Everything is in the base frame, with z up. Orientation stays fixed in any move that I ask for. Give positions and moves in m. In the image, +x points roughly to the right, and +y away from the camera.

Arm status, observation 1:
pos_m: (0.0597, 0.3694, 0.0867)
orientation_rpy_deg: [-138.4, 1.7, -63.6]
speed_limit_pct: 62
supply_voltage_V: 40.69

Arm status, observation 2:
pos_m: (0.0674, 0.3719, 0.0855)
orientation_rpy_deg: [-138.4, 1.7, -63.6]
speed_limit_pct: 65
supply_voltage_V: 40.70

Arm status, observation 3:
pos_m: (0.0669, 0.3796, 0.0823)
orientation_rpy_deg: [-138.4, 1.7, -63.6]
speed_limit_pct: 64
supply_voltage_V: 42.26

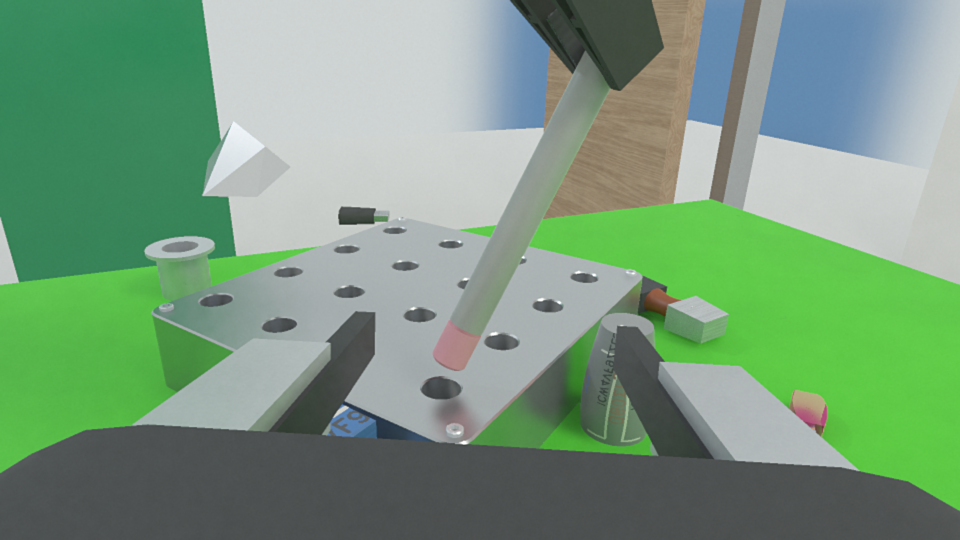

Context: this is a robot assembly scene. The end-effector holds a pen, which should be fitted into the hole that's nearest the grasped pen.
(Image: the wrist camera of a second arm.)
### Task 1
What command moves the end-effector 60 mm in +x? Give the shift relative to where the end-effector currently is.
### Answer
(0.0600, 0.0000, 0.0000)
